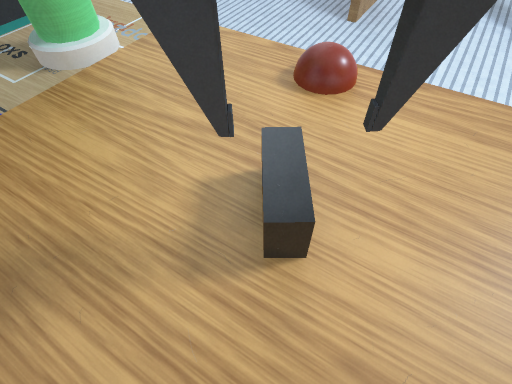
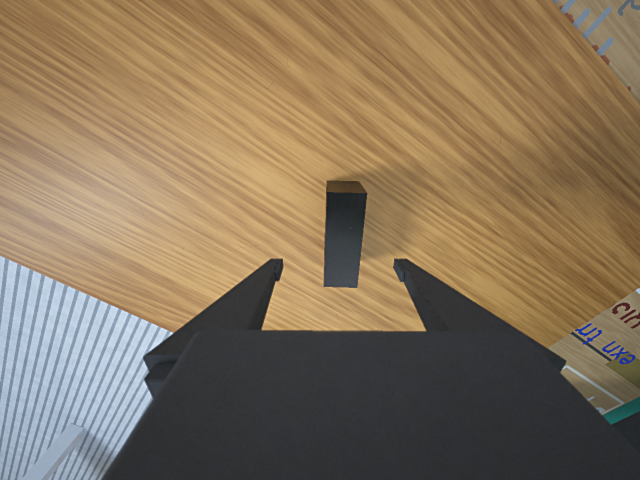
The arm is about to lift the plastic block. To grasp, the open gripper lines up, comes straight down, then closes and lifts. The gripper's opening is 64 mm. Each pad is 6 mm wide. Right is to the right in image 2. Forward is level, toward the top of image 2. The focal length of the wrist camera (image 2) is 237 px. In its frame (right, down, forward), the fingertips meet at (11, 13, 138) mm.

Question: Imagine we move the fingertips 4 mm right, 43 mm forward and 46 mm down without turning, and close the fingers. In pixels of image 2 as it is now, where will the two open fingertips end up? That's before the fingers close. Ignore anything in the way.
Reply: (295, 174) and (389, 173)

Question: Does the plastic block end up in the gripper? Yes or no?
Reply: No
